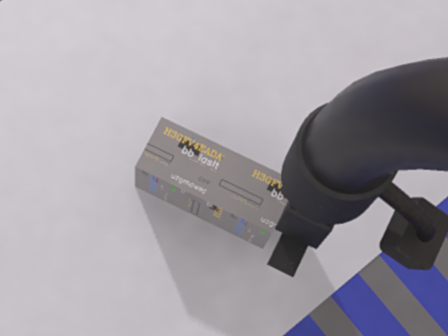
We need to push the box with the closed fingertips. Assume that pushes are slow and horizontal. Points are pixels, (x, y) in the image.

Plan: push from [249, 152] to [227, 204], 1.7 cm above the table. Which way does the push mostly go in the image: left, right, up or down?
down

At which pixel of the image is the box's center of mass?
[213, 184]

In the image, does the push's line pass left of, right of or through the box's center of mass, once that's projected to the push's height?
Right of it

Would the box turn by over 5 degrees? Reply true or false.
true
